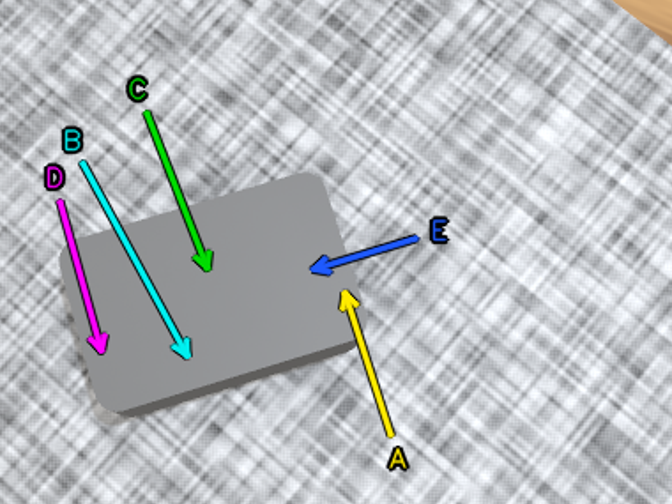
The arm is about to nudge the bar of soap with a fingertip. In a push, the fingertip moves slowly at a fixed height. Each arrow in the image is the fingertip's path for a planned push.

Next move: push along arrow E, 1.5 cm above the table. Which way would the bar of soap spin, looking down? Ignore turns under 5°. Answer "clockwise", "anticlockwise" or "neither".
neither
